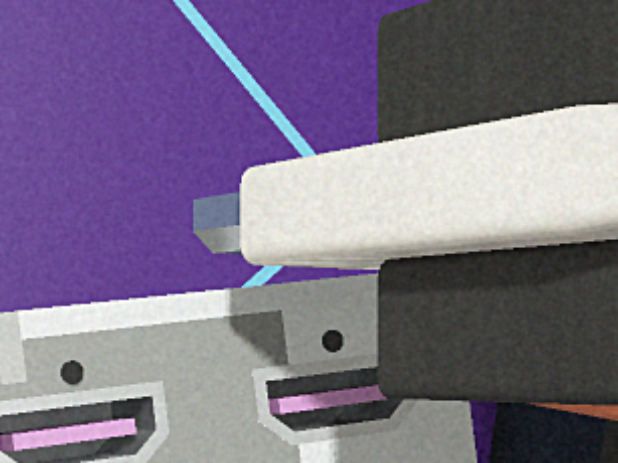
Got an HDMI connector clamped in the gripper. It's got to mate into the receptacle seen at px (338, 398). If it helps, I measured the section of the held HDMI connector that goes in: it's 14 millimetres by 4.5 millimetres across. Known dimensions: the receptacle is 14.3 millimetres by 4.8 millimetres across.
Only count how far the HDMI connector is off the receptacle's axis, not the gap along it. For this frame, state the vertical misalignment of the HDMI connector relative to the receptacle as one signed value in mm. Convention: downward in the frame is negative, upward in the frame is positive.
+16.0 mm

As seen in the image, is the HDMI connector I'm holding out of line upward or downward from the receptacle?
upward

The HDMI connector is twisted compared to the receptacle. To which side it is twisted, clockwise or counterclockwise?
Clockwise

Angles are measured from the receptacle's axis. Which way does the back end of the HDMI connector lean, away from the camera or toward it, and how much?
Away from the camera, 9 degrees.

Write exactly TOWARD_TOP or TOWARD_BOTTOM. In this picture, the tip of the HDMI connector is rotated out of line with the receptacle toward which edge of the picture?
TOWARD_TOP

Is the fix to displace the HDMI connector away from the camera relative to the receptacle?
Yes

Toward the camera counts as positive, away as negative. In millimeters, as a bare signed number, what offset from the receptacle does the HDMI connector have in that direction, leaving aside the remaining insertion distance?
6.1

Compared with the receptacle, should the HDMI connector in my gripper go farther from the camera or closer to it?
It should go farther from the camera.
